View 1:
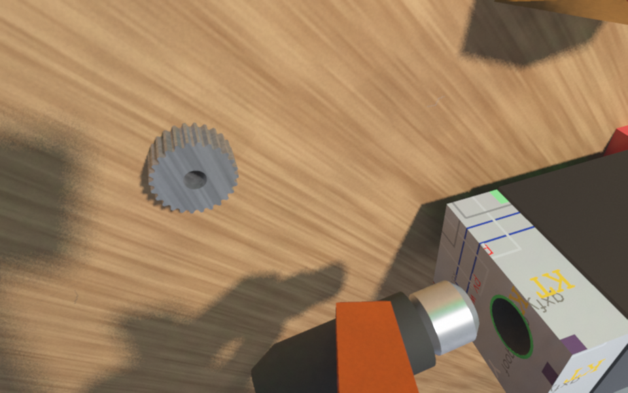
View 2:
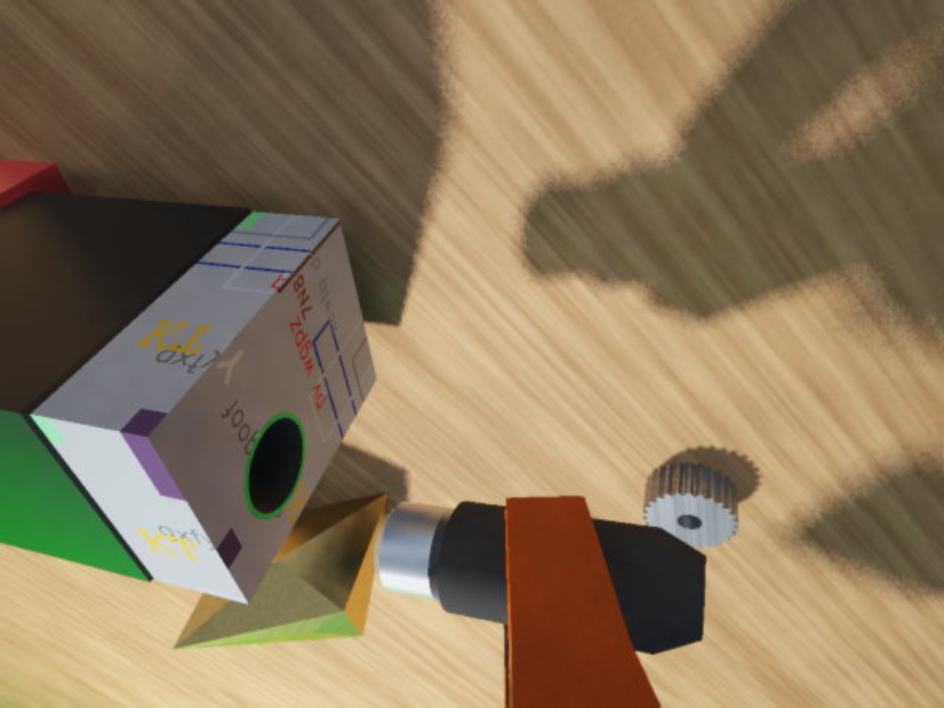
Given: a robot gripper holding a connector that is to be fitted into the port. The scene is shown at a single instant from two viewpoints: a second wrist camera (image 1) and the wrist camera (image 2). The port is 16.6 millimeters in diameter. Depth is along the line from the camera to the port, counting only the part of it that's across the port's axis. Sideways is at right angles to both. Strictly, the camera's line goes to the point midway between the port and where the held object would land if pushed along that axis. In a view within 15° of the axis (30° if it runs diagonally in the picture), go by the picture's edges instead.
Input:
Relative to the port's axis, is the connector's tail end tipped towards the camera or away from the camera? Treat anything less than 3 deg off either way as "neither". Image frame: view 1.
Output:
away
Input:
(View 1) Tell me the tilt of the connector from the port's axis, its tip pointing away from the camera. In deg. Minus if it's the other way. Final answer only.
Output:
-6
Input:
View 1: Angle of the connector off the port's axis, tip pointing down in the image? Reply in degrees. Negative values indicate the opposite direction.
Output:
-4
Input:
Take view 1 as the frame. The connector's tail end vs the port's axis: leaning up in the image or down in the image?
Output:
down
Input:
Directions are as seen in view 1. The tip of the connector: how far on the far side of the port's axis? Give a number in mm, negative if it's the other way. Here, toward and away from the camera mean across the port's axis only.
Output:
-16.4
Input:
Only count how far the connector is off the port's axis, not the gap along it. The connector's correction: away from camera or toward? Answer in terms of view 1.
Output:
Away from the camera.
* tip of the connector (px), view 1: (465, 306)
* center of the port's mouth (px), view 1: (510, 326)
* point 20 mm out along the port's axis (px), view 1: (447, 348)
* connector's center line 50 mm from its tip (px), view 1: (279, 386)
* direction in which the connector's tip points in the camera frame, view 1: [0.93, -0.35, 0.12]
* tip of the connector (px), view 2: (388, 543)
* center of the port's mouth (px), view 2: (277, 465)
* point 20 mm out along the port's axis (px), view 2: (384, 485)
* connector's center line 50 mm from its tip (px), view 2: (670, 591)
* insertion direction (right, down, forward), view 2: [-0.96, -0.12, 0.26]
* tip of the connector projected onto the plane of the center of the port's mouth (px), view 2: (304, 525)
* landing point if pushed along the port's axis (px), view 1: (525, 286)
